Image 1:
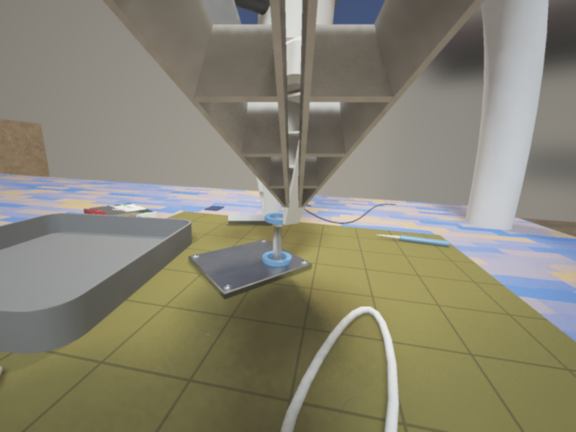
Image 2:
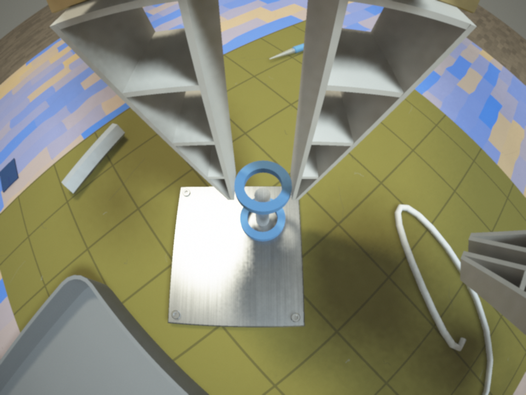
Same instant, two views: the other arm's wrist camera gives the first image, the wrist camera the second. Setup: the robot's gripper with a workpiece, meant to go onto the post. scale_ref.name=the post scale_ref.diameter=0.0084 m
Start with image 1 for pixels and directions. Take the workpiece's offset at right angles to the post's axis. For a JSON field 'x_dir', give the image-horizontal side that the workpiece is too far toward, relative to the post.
right
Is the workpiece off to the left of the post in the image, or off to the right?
It's off to the right.
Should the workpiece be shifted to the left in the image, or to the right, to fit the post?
It should be shifted to the left.
